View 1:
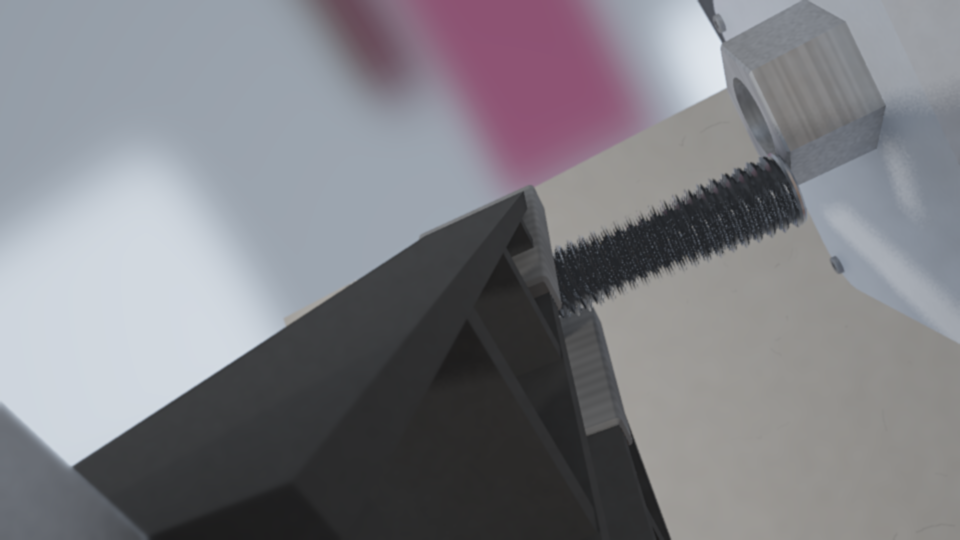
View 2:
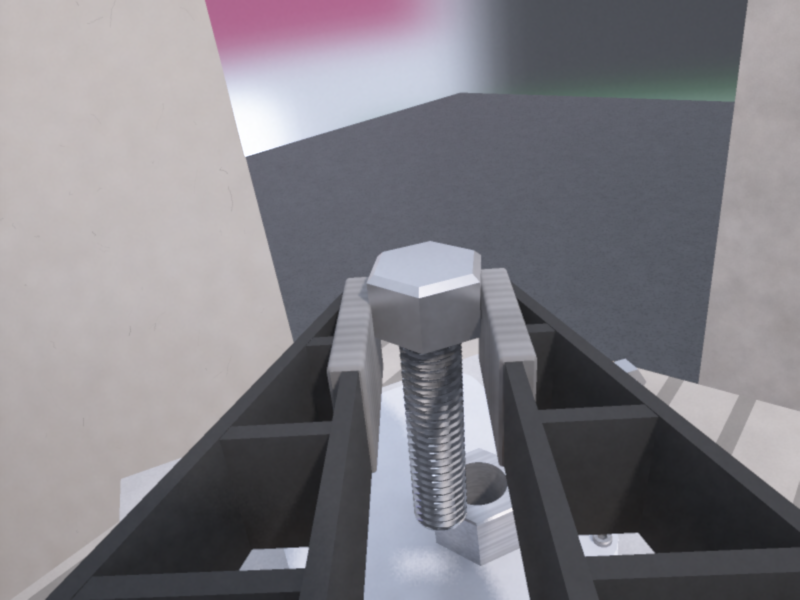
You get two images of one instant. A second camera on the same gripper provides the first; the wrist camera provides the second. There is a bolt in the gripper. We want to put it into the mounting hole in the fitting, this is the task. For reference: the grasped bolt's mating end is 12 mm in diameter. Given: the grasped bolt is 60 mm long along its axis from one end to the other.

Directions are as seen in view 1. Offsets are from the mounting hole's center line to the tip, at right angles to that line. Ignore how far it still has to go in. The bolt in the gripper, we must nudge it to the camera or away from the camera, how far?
Away from the camera, 2.9 mm.
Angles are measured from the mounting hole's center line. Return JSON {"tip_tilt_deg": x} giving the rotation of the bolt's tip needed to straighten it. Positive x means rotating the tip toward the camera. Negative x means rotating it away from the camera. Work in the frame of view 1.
{"tip_tilt_deg": 2}
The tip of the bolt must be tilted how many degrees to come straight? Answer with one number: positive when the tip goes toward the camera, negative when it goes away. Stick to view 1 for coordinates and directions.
+2°
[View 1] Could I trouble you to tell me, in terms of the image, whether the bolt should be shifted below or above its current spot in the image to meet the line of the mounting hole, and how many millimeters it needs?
Above, 11.6 mm
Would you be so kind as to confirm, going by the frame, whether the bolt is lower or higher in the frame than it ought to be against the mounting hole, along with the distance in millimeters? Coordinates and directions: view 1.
Lower, 11.6 mm
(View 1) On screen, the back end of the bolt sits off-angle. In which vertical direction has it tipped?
Up
